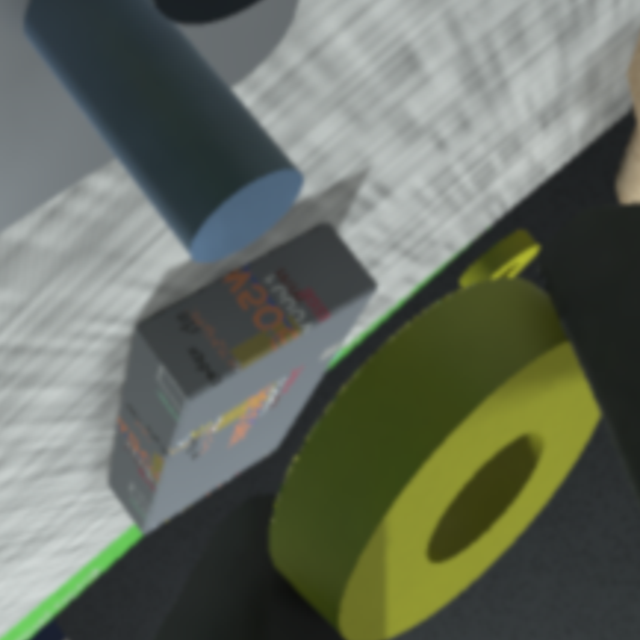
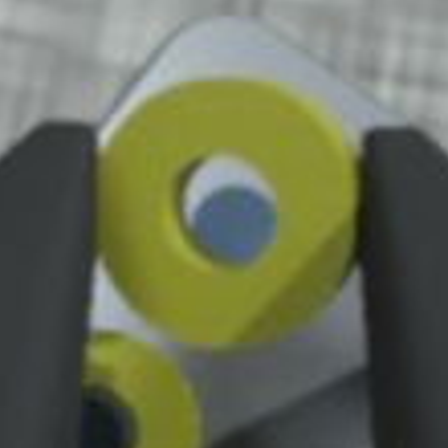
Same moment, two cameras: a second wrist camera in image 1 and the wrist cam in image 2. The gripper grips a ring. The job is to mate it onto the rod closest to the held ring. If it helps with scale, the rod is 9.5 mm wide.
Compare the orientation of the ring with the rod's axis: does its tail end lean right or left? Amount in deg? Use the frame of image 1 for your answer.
Right, 10 deg

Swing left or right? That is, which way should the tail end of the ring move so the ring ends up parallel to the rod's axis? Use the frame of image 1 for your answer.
Left

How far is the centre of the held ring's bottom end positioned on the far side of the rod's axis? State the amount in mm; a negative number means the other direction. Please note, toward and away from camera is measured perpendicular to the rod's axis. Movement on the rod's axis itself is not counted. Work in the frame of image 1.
0.1

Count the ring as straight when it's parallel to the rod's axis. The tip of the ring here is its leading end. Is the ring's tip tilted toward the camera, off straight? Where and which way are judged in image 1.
No.

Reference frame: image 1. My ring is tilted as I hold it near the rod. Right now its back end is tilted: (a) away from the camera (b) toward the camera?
b

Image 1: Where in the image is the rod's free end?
(247, 217)

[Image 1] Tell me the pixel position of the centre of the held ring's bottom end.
(414, 435)

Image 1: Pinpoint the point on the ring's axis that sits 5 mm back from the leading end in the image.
(470, 484)

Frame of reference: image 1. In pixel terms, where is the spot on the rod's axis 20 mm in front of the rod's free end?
(430, 451)

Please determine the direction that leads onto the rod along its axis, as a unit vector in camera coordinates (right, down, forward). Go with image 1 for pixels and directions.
[-0.60, -0.79, 0.16]

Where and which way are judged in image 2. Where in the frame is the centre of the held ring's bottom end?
(238, 207)

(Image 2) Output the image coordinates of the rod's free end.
(235, 228)

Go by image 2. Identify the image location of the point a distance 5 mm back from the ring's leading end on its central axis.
(223, 212)

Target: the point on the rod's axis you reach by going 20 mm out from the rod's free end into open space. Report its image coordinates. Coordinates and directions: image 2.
(236, 205)

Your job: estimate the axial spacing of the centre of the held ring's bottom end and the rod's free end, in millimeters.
18.6 mm

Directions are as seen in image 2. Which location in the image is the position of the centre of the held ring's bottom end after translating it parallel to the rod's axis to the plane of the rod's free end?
(237, 228)

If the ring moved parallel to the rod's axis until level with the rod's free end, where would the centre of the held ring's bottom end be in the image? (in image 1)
(246, 219)

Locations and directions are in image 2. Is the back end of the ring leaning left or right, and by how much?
Left, 16°

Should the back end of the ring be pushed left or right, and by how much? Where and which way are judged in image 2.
Right, 16°
